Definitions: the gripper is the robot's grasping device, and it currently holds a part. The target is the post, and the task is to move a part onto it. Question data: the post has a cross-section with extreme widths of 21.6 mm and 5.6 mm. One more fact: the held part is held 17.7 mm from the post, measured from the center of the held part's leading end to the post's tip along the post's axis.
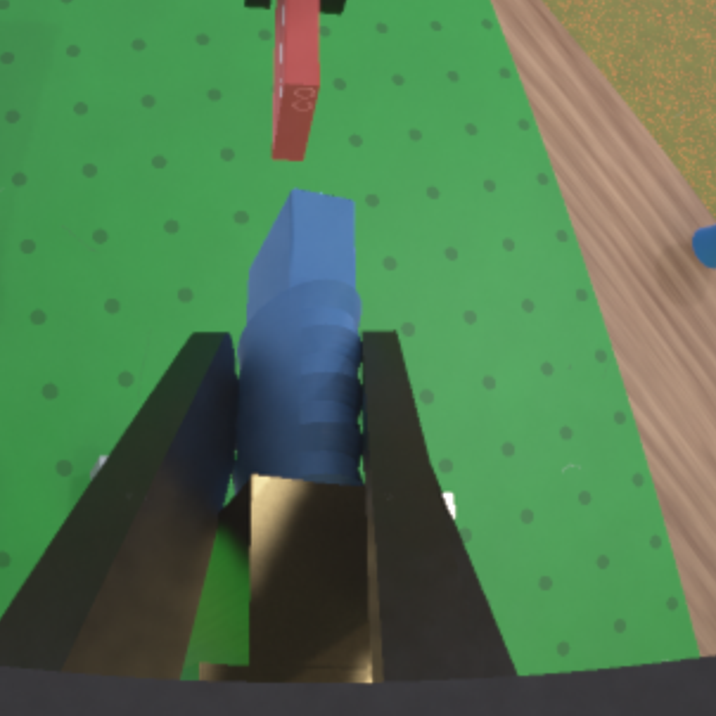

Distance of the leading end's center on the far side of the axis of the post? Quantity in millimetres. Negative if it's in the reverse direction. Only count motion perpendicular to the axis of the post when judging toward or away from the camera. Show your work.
Leading end at x=298, y=237, post at x=294, y=124
Gap along the axis ≈ 17.7 mm
Pushed straight on, it lands at x=298, y=145
Its miss has a component of 20.8 px farther from the camera
Scale that way ≈ 3.42 px/mm
Offset = 20.8 / 3.42 = 6.1 mm
Answer: 6.1
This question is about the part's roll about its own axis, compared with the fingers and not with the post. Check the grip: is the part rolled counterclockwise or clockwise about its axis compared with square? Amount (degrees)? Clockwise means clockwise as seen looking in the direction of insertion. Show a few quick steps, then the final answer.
Across its leading end, its midline runs from x=268, y=231 to x=327, y=242
Square in the fingers, that would run from x=267, y=237 to x=329, y=236
So it's rolled about 21° clockwise
Answer: Clockwise, 21 degrees
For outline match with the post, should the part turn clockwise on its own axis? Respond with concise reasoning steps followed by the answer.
Across its leading end, its midline runs from x=268, y=231 to x=327, y=242
Matched to the post, that would run from x=267, y=234 to x=328, y=239
So it's rolled about 11° clockwise
Answer: No
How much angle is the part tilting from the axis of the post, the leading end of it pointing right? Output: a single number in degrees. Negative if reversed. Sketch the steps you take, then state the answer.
Leading end at x=298, y=237
50 mm back along its center line: x=293, y=547
If it were straight, that would be at x=301, y=551
The difference has a component of 7.4 px left
At about 7.26 px/mm, that's 7.4 / 7.26 = 1.0 mm
Its rear end leans asin(1.0 / 50) = 1° that way, so its leading end points right
Answer: 1
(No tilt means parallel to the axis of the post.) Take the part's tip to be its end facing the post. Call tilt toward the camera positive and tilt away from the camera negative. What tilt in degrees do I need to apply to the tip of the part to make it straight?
+4°
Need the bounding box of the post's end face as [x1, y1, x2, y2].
[271, 83, 320, 161]
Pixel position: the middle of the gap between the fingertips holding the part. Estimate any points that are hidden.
x=298, y=380
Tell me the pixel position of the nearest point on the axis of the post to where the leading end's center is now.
x=293, y=218
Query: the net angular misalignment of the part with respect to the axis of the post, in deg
4 degrees
